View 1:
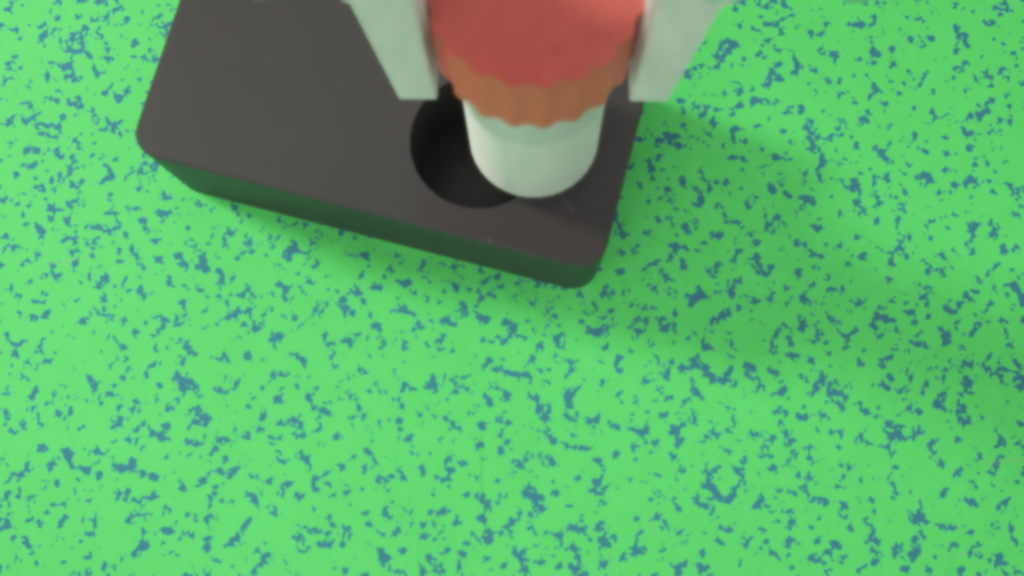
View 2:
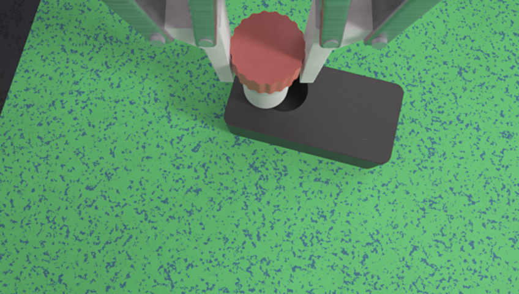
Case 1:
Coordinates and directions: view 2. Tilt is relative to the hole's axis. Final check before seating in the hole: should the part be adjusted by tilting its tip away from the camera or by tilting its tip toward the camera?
It should be adjusted by tilting its tip 3.4° toward the camera.
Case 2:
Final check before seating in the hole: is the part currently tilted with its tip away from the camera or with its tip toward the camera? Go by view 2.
It is tilted with its tip 3.4° away from the camera.
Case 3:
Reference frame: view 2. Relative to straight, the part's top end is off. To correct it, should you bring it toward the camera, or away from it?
away
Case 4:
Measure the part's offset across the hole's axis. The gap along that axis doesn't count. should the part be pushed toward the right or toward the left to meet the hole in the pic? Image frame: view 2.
toward the right
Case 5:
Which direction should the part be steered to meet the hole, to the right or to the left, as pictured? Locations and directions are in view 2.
It should be steered to the right.
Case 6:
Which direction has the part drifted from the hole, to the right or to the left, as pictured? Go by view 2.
It has drifted to the left.
